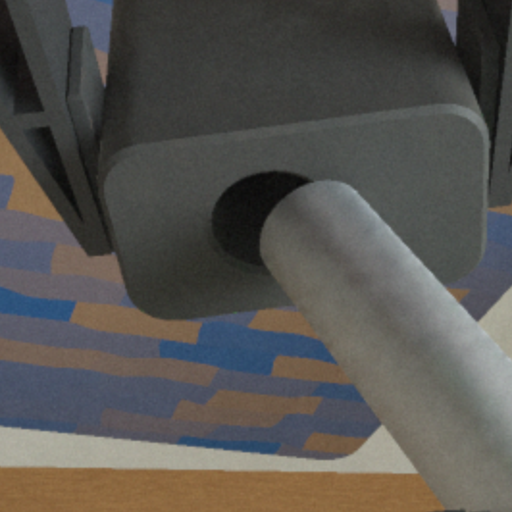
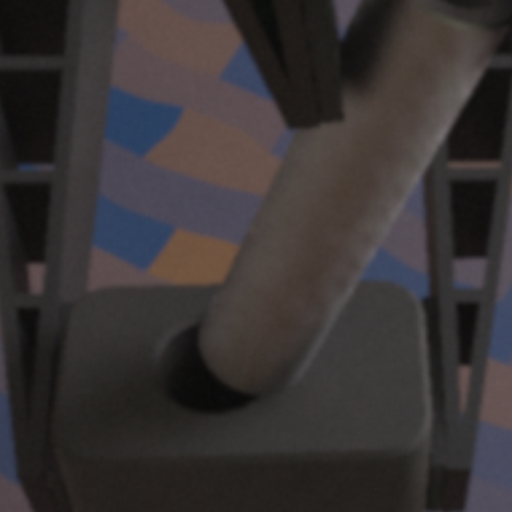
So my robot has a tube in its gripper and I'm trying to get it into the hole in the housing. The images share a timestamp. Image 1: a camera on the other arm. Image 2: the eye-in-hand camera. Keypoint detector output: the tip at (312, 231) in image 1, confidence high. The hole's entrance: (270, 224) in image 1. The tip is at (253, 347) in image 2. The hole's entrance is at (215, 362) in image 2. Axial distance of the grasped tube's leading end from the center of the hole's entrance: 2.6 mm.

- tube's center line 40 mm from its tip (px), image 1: (502, 461)
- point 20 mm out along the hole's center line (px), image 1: (283, 340)
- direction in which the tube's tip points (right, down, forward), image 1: [-0.43, -0.60, 0.68]
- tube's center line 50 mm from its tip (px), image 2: (407, 63)
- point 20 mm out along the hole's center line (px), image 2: (202, 259)
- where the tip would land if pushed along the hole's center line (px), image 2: (254, 359)
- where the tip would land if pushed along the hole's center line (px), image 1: (310, 218)
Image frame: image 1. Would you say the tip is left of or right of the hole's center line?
right
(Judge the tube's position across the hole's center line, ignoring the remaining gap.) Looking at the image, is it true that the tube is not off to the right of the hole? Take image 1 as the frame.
No
